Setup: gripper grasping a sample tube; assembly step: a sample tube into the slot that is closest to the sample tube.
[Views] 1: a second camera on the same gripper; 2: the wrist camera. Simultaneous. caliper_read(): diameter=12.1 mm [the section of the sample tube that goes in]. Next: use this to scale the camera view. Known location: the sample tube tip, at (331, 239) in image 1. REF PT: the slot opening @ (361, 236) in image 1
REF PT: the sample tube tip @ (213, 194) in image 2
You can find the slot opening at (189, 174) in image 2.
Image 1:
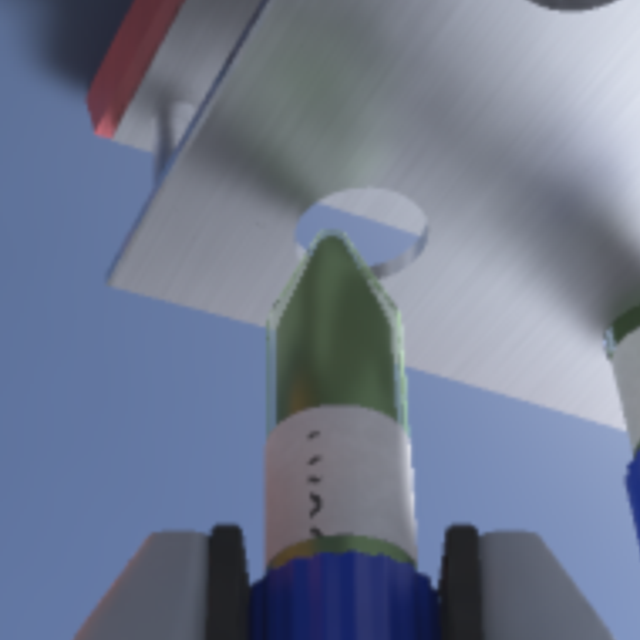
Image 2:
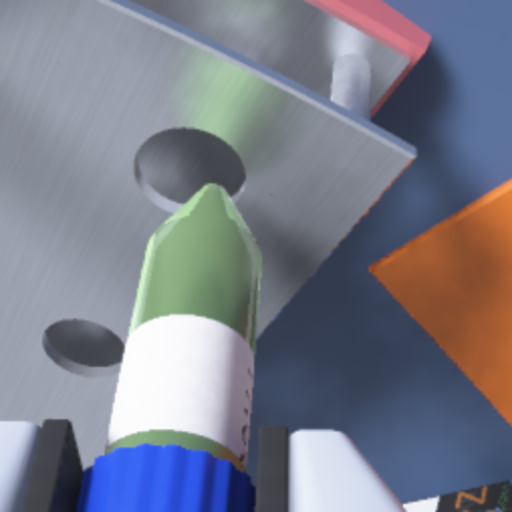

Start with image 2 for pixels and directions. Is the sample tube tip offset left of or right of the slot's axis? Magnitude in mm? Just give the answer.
3.3 mm right
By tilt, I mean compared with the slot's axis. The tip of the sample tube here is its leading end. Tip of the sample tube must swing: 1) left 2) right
2
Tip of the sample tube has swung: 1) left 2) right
1
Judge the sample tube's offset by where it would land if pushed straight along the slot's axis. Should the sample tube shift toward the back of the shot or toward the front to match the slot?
Toward the front
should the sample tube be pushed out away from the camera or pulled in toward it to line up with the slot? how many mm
pulled in toward the camera, 0.7 mm
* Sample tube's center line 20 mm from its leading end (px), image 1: (336, 404)
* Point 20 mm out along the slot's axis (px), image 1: (381, 398)
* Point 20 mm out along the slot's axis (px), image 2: (155, 296)
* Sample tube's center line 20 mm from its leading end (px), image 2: (194, 322)
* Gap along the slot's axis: 1.6 mm
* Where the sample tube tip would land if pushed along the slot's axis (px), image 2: (215, 185)
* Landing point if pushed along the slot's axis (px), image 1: (330, 227)
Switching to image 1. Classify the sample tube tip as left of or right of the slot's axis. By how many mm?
2.9 mm left
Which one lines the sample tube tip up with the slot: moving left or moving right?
Right
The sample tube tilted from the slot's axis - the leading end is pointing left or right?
Right
